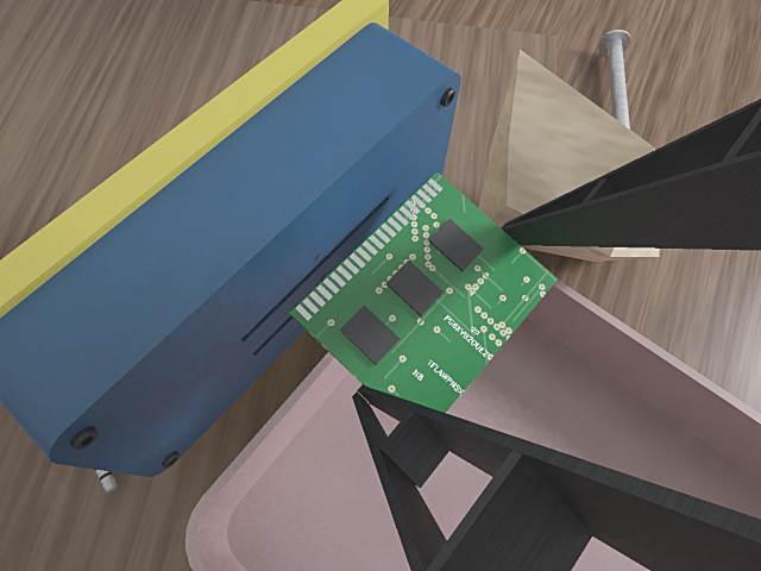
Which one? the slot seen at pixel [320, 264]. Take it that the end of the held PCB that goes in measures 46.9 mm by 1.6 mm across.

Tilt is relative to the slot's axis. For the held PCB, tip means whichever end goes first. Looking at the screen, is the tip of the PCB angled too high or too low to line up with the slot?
Too high
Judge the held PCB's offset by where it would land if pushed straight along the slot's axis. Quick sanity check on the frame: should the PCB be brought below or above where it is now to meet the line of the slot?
Below
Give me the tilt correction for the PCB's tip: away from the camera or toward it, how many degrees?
Away from the camera, 9°
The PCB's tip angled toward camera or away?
toward
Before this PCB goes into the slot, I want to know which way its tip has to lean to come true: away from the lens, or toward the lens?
Away from the lens
